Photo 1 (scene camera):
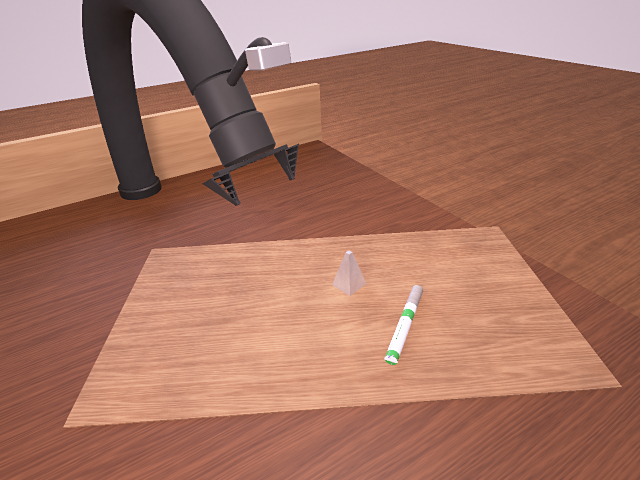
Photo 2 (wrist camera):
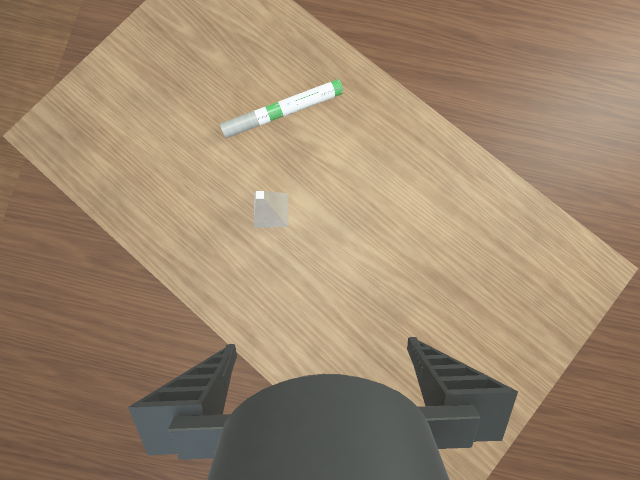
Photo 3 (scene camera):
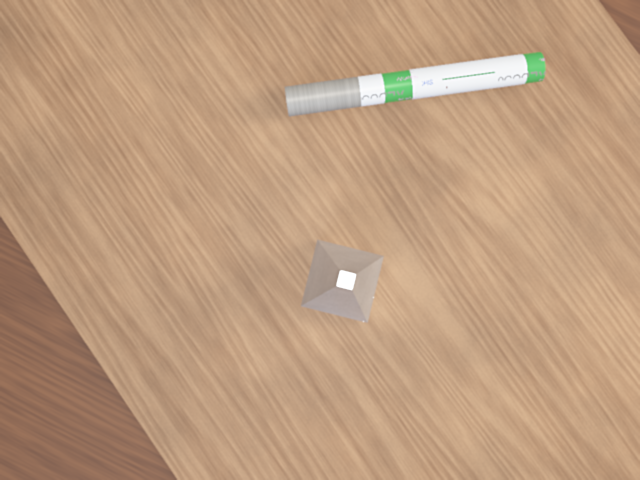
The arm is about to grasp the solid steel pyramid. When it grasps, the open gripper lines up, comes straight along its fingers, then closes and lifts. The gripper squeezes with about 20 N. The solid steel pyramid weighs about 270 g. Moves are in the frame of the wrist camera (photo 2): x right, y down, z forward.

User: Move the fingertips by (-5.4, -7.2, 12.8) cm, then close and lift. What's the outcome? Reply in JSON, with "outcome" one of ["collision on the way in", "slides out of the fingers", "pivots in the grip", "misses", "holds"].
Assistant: {"outcome": "misses"}

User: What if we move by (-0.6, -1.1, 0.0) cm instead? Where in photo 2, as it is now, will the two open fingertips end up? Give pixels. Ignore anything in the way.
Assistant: (225, 330) and (396, 323)

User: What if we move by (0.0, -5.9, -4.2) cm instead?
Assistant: (206, 245) and (437, 236)

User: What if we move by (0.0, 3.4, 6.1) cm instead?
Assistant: (259, 363) and (383, 358)

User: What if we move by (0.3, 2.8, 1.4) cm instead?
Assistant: (247, 386) and (404, 380)

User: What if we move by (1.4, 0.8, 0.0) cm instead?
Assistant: (261, 363) and (432, 357)

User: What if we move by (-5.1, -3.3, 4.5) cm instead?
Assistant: (182, 280) and (317, 275)

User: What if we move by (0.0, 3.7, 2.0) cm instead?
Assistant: (245, 397) and (397, 391)

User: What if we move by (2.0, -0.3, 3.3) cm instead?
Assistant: (279, 327) and (421, 321)
